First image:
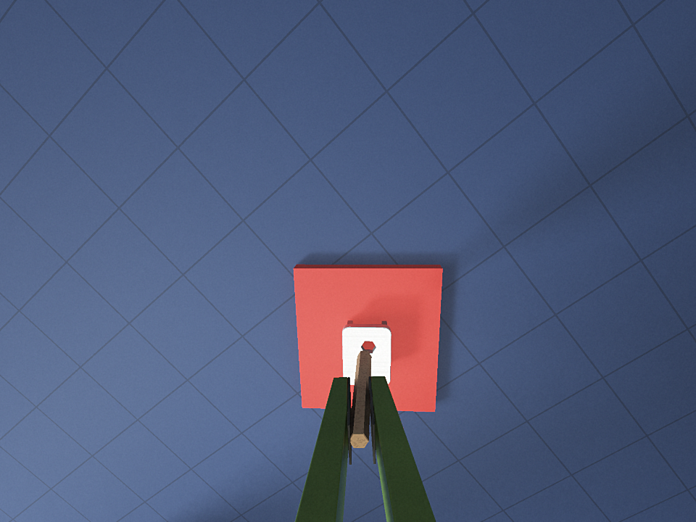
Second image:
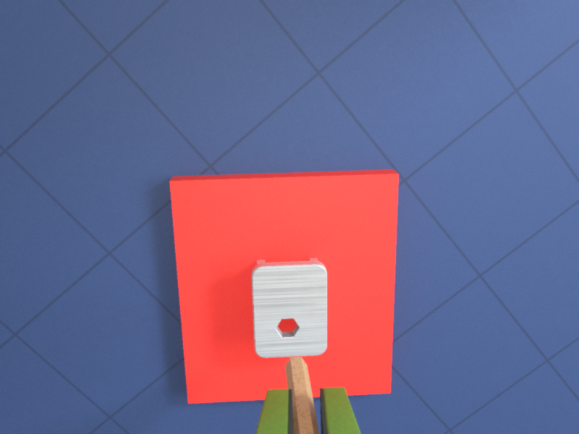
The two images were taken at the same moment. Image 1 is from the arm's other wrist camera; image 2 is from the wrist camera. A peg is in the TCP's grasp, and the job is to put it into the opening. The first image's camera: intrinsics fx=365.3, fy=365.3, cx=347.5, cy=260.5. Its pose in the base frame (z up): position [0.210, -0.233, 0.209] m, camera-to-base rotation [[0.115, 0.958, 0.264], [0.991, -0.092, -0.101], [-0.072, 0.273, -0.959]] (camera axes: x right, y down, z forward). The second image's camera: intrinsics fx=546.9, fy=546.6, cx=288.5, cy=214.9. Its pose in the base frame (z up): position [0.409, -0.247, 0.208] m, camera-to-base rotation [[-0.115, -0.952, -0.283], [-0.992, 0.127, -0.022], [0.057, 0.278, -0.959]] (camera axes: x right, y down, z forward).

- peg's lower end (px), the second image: (296, 365)
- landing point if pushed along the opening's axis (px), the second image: (292, 339)
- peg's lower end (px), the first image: (364, 356)
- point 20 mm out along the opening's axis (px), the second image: (291, 356)
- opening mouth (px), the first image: (368, 347)
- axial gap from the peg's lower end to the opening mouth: 18 mm
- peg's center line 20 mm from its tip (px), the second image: (300, 400)
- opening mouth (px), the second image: (287, 328)
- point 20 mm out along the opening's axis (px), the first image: (367, 366)

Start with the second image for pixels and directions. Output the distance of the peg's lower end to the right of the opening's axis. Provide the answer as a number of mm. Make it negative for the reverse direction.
1
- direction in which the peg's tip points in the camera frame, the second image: [-0.06, -0.28, 0.96]

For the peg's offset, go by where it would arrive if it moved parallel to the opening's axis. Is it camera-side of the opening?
No.

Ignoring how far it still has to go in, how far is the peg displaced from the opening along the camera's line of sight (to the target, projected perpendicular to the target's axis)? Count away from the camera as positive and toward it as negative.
+5 mm
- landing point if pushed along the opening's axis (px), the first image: (365, 339)

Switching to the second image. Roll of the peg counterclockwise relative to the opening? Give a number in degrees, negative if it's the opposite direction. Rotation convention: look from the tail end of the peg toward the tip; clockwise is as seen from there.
1
